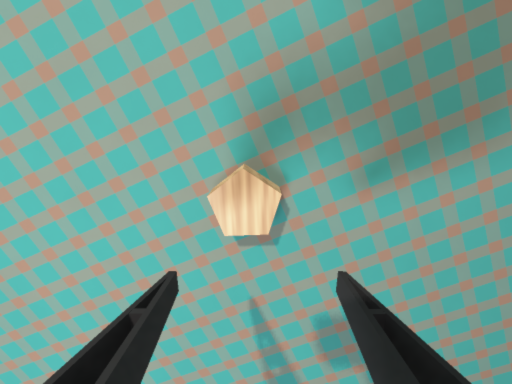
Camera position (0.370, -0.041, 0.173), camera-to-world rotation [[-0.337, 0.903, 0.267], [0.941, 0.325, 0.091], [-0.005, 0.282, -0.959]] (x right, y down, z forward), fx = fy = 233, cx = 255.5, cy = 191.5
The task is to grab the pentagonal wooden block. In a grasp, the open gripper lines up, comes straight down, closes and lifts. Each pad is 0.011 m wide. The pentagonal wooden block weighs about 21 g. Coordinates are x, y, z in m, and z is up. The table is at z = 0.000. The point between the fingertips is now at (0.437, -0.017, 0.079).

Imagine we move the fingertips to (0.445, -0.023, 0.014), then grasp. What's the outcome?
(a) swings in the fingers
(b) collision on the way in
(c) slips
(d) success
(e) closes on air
d

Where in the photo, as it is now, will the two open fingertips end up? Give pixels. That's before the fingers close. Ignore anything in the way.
(195, 231) and (296, 231)

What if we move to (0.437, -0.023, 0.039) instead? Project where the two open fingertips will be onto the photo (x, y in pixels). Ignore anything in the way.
(188, 237) and (306, 237)

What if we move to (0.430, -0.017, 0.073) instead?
(185, 261) and (338, 262)

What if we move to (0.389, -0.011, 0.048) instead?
(228, 177) and (366, 177)

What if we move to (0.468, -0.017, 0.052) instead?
(179, 293) and (300, 293)

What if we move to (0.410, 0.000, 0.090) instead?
(224, 257) and (411, 257)

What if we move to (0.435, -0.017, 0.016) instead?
(206, 223) and (309, 223)

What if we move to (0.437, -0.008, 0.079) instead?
(195, 286) and (353, 286)
